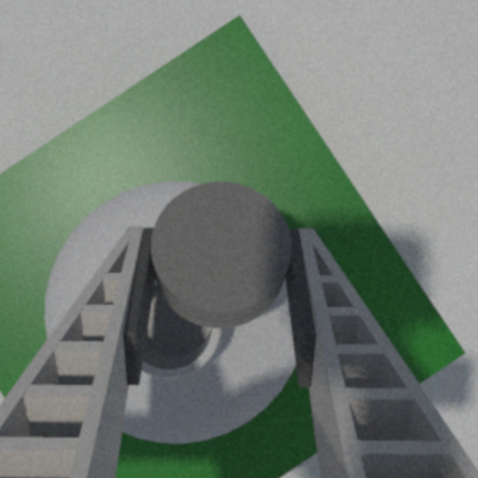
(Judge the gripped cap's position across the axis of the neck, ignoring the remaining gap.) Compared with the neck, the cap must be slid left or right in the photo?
Left

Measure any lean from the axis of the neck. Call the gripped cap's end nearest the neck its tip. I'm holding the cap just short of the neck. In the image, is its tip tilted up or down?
Down

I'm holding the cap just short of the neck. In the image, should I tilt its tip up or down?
Up

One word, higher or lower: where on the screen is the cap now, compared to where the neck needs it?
higher

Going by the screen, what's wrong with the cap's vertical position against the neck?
It's high
